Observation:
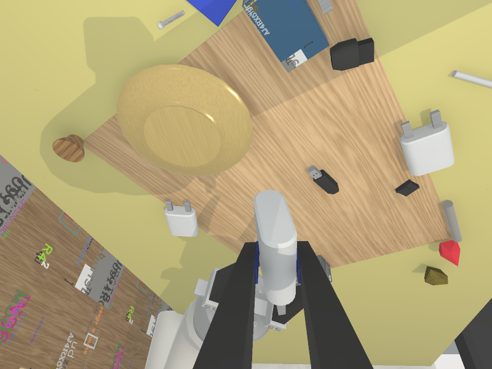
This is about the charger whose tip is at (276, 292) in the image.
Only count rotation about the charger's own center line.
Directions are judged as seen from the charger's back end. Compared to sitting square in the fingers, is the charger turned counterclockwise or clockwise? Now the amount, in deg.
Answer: counterclockwise, 10°

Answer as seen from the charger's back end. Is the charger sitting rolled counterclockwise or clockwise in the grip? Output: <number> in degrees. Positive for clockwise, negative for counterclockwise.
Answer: -10

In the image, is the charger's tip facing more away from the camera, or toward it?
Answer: away
